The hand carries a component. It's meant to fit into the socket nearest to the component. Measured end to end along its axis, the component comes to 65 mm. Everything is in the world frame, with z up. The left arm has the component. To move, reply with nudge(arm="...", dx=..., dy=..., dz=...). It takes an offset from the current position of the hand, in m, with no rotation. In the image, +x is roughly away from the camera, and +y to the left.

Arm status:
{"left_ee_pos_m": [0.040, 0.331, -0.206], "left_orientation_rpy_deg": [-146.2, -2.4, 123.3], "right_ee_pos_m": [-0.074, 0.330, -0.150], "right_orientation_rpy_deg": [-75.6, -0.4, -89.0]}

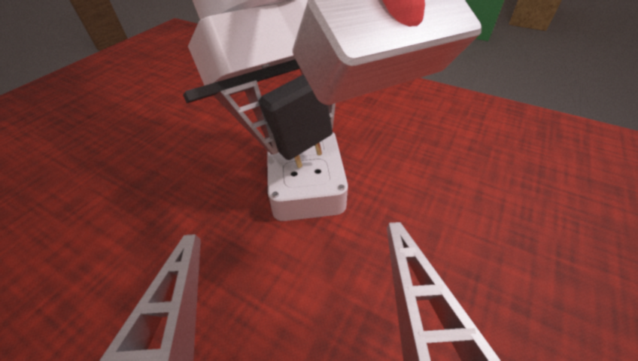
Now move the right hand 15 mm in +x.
nudge(arm="right", dx=0.015, dy=0.000, dz=0.000)
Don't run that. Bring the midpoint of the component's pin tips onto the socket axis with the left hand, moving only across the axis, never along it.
nudge(arm="left", dx=-0.004, dy=0.003, dz=0.000)
